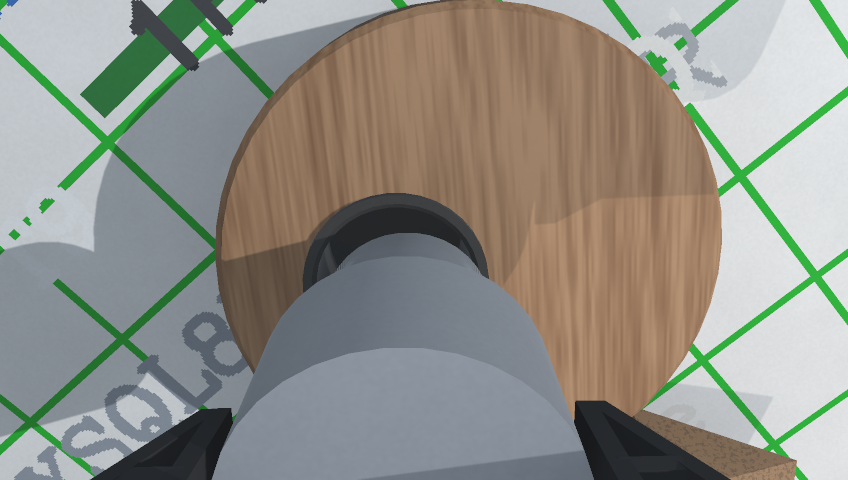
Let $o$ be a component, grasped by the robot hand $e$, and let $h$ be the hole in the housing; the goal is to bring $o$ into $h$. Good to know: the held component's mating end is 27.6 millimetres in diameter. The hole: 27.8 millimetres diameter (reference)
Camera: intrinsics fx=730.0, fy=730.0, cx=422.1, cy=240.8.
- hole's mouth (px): [396, 285]
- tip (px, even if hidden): [407, 308]
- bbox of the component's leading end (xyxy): [330, 234, 485, 377]
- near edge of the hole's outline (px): [392, 208]
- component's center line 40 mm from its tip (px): [405, 447]
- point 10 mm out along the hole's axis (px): [396, 308]
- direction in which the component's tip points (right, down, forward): [-0.01, -0.32, 0.95]
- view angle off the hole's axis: 21.9°
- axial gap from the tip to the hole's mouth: 6 mm
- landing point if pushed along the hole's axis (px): [407, 294]
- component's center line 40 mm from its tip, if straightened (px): [416, 446]
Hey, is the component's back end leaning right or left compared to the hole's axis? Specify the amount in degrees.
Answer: left, 1.8°
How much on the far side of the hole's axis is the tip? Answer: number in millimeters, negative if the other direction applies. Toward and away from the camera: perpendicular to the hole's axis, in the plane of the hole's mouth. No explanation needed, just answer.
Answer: +2
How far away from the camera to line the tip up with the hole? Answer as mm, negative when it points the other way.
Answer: -2
